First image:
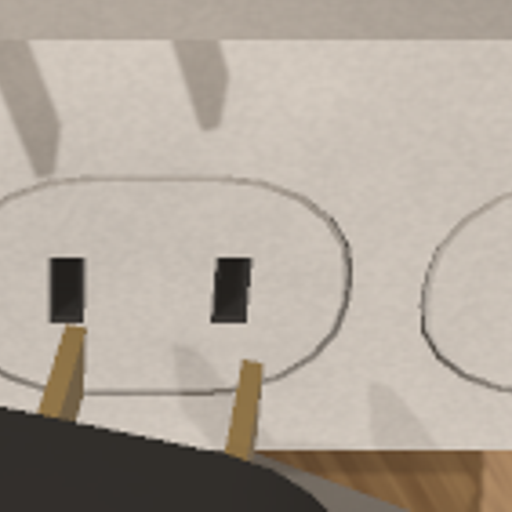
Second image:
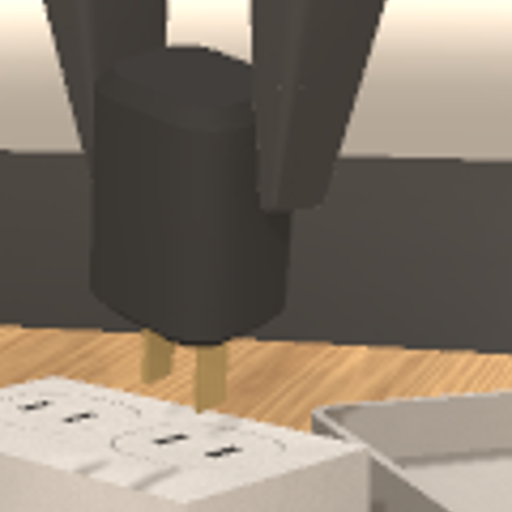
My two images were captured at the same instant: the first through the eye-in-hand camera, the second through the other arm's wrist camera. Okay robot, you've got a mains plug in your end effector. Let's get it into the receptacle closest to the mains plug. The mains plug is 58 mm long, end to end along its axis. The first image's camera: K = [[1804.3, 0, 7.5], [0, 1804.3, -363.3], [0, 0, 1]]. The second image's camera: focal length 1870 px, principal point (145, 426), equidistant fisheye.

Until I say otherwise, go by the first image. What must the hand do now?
Tilt the mains plug's tail end 14° right and 12° farther from the camera, pivoting on its tip. Shift the mains plug 3.1 mm farther from the camera. Then slide it straight in.
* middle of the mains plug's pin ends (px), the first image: (162, 374)
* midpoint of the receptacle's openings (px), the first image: (149, 290)
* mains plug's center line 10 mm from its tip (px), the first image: (136, 480)
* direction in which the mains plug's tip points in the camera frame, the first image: [0.25, -0.33, 0.91]
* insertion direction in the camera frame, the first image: [0.00, -0.51, 0.86]
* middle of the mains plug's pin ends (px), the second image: (182, 393)
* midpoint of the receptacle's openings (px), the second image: (196, 445)
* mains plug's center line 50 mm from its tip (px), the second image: (195, 123)
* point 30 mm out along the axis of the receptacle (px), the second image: (194, 275)
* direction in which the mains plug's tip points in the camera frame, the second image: [-0.03, 0.85, 0.53]
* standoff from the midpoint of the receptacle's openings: 9.9 mm
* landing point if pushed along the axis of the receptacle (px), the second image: (183, 448)
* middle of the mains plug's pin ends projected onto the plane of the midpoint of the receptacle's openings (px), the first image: (152, 263)
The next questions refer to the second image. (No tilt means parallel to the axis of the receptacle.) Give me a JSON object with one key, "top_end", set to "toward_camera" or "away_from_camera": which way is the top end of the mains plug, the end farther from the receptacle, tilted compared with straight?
{"top_end": "toward_camera"}
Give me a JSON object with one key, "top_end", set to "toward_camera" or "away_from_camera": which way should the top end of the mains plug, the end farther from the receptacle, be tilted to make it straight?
{"top_end": "away_from_camera"}
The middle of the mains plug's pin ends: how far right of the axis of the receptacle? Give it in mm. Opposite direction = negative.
-2.3
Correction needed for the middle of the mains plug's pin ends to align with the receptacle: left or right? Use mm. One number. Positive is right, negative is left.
2.3
